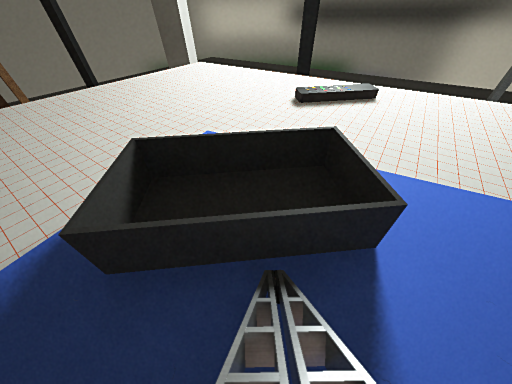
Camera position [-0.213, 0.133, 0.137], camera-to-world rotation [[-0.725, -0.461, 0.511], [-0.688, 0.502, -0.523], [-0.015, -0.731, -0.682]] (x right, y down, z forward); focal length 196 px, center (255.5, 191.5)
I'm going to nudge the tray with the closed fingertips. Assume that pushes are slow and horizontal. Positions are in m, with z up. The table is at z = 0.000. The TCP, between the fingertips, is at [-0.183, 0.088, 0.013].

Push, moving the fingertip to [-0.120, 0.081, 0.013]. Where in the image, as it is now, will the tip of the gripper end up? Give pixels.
[218, 218]

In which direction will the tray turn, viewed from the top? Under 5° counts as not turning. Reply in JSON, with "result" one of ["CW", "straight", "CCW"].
{"result": "CW"}

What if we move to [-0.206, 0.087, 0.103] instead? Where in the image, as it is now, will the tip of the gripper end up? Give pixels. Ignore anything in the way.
[362, 186]

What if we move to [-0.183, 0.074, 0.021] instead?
[288, 257]

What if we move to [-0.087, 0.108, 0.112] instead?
[102, 82]

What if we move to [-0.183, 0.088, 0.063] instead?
[279, 230]

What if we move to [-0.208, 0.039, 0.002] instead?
[342, 259]

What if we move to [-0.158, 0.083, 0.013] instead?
[250, 249]

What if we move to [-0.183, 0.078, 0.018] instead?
[284, 263]
